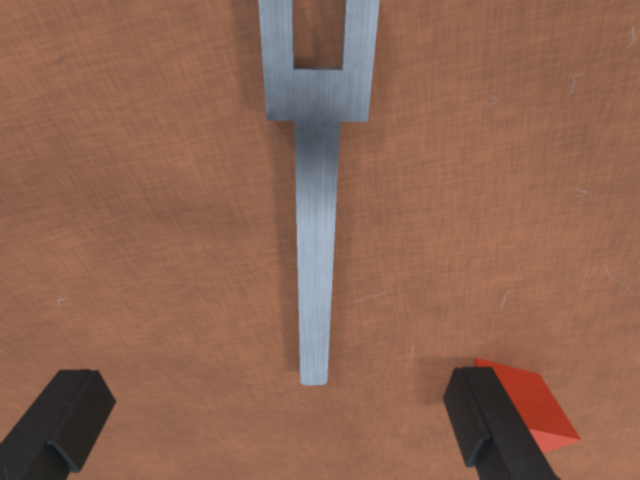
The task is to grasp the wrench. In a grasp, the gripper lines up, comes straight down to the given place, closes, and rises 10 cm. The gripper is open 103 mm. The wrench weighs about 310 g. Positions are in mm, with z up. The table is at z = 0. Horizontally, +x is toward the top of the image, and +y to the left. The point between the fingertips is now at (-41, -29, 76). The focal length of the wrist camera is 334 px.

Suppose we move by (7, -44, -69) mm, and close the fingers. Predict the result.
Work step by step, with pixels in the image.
Open fingertips: (274, 239) and (493, 239)
Their height above the table: 7 mm
Way in: clear.
The fingers overlap it by 3 mm from their tips.
Width at the pads: 16 mm
Once gripped, the pads press on it head-on.
Weight: about 310 g
Center of mass: (315, 235), 1 mm horizontally from the middle of where it's gripped
The pads can hold that.
Answer: It's held firmly, and lifts cleanly.

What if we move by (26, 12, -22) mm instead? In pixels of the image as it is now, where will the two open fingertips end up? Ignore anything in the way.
(77, 272) and (402, 272)
